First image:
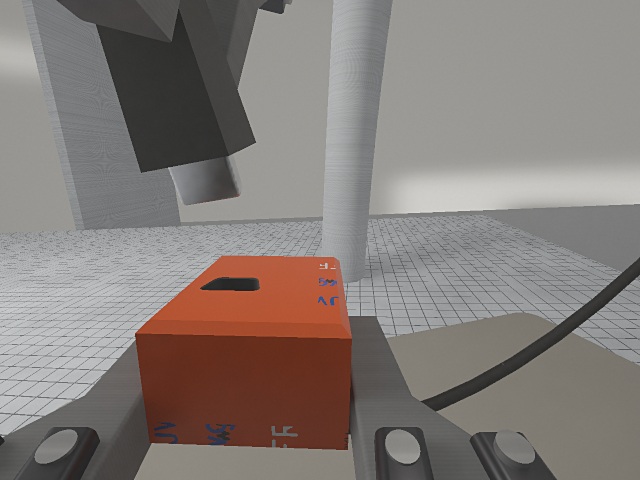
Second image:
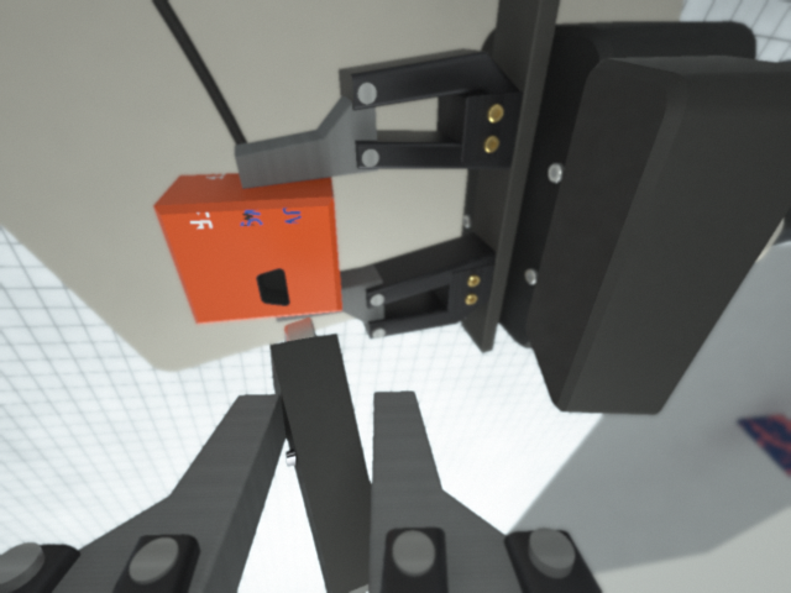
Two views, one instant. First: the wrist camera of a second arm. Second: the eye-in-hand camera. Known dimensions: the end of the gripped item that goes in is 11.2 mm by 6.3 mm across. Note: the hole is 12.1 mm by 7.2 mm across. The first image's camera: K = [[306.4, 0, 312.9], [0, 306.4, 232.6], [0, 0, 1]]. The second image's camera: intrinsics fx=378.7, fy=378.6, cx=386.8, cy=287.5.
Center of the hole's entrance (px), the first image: (233, 283)
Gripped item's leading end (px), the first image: (217, 196)
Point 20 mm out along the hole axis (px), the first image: (228, 192)
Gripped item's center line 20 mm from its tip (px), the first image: (177, 76)
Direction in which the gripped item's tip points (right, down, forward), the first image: [0.20, 0.90, 0.38]
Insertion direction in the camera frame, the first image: [-0.01, 0.98, 0.21]
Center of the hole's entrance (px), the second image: (273, 288)
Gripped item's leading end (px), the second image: (297, 334)
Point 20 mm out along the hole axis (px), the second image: (265, 338)
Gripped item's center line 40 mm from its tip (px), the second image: (343, 522)
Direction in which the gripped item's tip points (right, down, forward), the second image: [-0.34, -0.69, 0.64]
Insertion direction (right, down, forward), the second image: [-0.16, -0.57, 0.81]
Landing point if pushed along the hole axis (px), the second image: (300, 286)
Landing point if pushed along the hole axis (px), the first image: (223, 297)

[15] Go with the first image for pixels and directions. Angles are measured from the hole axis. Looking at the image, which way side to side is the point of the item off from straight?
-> Right

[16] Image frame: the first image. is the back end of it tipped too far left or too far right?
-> left

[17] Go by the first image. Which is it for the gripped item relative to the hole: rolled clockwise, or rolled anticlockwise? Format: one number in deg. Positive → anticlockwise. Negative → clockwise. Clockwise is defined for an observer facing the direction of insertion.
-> -6

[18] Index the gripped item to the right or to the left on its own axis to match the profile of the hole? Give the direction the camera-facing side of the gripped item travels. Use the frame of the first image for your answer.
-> Right

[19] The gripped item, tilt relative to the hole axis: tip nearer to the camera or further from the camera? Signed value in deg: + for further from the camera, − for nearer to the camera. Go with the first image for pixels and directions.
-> 7

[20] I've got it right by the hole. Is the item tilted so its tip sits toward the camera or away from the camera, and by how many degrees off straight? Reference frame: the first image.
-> Tip away from the camera, 7°

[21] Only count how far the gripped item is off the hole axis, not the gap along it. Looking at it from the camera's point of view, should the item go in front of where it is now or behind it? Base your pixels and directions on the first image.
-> behind

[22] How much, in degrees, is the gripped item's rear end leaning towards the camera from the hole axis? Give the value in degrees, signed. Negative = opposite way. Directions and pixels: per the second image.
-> -9

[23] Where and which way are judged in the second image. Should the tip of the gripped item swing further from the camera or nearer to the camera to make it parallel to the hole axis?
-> Further

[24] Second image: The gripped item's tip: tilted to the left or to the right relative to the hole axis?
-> Left

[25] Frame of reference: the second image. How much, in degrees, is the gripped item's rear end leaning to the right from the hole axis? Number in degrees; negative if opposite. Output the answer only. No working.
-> 13

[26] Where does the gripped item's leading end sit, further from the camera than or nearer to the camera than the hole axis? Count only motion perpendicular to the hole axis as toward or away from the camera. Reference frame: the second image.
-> Nearer
